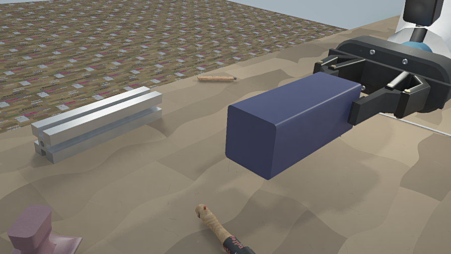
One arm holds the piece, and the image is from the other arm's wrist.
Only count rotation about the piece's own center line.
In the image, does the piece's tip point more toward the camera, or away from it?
toward
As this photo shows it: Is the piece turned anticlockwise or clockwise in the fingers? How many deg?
anticlockwise, 2 deg
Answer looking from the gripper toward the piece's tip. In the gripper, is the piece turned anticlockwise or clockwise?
clockwise
